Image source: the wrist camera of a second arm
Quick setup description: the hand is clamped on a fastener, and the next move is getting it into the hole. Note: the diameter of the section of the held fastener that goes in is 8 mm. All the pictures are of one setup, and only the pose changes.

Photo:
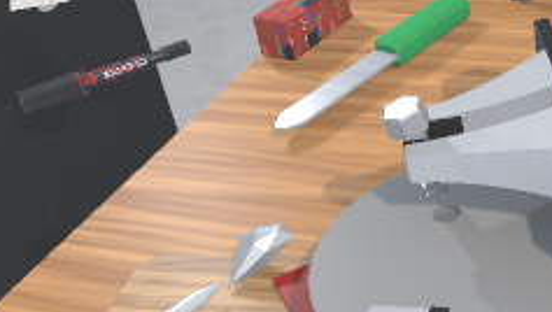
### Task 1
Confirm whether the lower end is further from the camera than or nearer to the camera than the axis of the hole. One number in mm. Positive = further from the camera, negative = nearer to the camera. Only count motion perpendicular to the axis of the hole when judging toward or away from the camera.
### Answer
6.1

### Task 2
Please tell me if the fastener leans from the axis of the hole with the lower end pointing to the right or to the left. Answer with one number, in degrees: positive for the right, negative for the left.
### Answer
13

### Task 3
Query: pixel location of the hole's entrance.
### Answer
(446, 213)

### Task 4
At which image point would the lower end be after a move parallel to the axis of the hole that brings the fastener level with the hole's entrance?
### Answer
(441, 203)

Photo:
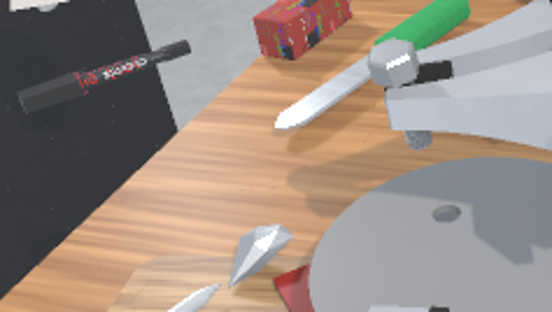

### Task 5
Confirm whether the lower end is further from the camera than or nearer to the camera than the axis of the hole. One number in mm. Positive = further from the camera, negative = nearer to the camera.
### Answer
-1.1

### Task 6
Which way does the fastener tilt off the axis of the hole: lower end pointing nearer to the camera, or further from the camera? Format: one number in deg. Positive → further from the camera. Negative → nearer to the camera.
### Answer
8

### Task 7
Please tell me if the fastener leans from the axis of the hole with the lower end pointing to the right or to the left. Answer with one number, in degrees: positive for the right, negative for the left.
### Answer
8

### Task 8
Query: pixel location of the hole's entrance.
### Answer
(446, 213)

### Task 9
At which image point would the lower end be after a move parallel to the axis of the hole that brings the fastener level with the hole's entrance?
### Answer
(432, 217)

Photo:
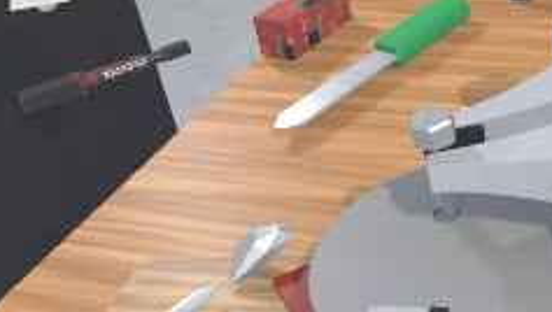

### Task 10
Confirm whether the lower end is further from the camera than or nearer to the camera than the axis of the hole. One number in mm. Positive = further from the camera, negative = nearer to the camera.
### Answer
0.0

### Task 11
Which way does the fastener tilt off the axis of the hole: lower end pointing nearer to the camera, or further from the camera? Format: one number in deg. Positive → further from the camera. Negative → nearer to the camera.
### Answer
3

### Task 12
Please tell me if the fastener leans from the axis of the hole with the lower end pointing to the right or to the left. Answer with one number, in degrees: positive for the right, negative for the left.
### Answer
4

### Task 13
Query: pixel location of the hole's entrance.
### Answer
(446, 213)

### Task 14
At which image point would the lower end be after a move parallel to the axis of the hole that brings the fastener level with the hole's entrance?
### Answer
(452, 212)

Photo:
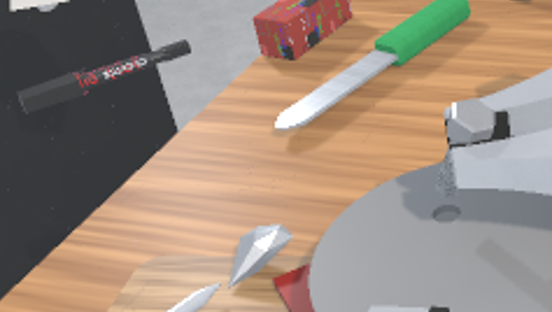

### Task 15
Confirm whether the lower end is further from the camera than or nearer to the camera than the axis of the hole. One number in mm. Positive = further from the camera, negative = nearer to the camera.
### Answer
-0.9

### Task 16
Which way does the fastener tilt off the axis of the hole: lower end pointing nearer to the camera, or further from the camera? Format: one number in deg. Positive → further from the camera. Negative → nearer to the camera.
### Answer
16

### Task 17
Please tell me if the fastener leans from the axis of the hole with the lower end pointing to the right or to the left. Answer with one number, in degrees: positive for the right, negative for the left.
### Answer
-18

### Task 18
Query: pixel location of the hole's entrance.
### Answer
(446, 213)

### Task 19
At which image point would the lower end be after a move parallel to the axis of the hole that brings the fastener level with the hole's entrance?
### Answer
(450, 214)

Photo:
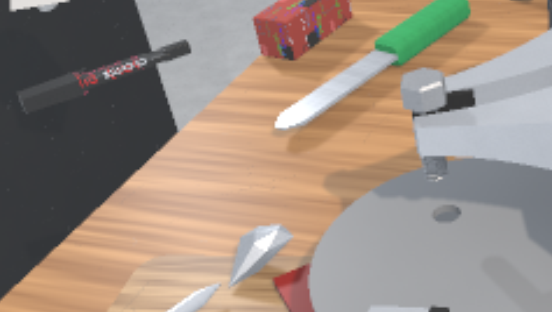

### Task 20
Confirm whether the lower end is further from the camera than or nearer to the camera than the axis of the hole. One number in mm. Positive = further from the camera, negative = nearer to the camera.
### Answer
-0.1

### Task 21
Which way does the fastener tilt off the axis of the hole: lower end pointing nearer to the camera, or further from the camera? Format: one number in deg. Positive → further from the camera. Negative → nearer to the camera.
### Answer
0

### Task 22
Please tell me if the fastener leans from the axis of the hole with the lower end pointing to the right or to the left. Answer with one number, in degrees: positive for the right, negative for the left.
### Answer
0

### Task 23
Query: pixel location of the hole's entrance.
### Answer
(446, 213)

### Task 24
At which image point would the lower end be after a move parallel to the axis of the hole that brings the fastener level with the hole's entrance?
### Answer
(441, 214)

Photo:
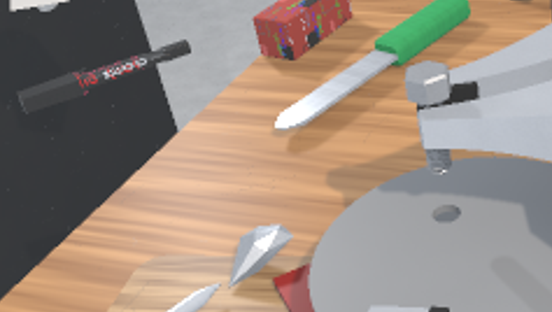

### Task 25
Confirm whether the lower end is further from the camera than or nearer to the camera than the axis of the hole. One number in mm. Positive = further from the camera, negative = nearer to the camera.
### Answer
1.4

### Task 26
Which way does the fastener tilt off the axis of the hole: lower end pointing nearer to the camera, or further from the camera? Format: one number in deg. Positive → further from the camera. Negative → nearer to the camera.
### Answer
0

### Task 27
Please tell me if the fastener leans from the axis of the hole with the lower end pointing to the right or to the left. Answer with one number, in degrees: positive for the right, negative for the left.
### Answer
0

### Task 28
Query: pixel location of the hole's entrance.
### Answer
(446, 213)

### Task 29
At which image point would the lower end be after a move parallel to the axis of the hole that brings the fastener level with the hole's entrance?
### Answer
(446, 211)
